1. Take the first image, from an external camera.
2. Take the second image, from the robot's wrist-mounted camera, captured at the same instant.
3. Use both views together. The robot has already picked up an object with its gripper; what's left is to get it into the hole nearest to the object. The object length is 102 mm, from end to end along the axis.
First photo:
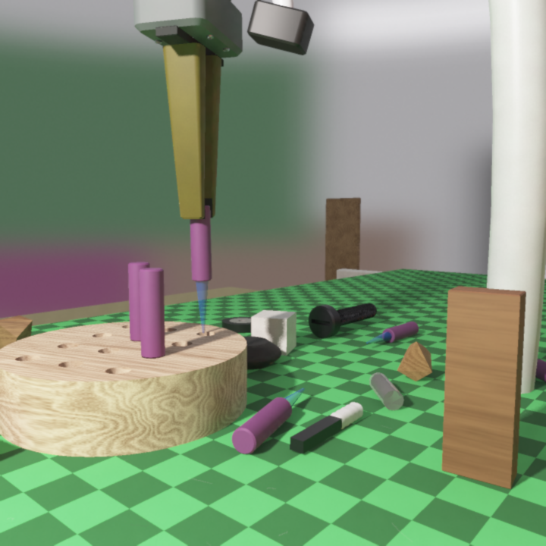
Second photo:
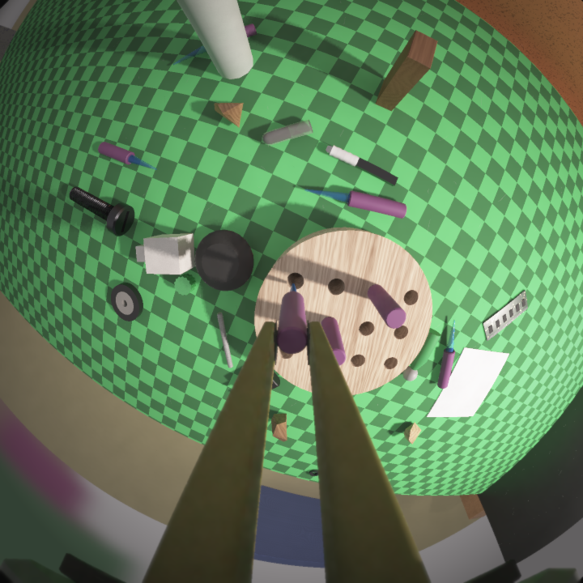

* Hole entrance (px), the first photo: (206, 333)
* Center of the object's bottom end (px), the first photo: (203, 332)
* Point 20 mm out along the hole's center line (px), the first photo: (205, 309)
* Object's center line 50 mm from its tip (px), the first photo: (201, 271)
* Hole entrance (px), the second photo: (295, 281)
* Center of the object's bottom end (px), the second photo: (293, 284)
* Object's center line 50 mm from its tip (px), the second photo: (292, 304)
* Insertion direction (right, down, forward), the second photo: [0.05, -0.30, 0.95]
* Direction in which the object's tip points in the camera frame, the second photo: [0.00, -0.30, 0.95]
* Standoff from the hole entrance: 0 mm
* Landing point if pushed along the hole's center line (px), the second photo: (293, 284)
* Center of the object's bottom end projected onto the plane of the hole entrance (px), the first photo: (203, 333)
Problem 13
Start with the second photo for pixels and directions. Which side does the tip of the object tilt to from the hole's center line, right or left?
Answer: Left
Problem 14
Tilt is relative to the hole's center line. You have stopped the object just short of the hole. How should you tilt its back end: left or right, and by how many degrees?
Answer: Left, 3°
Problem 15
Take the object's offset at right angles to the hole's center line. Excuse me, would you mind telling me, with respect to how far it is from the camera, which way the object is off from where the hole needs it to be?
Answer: Too far from the camera
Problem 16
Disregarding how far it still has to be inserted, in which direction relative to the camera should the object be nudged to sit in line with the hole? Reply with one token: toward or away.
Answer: toward
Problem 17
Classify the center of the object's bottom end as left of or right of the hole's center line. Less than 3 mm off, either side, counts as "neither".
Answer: neither
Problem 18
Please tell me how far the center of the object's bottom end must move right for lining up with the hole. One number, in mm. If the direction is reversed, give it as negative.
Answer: +1
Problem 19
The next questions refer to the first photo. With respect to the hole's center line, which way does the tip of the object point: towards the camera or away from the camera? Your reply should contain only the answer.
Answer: Away
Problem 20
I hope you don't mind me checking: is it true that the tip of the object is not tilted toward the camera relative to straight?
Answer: Yes
